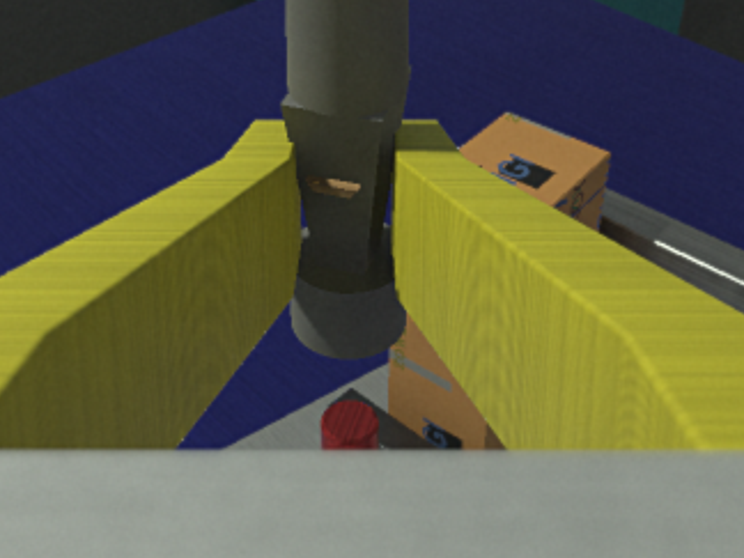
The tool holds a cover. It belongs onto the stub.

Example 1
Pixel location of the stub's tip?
(349, 419)
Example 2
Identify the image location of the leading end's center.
(349, 319)
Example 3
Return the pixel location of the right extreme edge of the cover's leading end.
(406, 318)
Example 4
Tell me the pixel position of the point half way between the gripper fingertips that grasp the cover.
(346, 183)
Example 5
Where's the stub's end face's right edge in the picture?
(374, 419)
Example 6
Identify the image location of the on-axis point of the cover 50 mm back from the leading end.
(347, 29)
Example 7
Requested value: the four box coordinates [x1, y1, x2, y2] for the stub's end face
[324, 400, 374, 439]
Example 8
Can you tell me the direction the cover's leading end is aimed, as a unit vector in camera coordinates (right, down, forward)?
[0.00, 0.82, 0.57]
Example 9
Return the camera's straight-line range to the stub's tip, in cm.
18.5 cm
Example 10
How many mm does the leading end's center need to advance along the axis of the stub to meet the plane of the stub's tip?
22.6 mm
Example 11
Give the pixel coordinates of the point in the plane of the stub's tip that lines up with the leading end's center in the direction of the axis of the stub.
(349, 419)
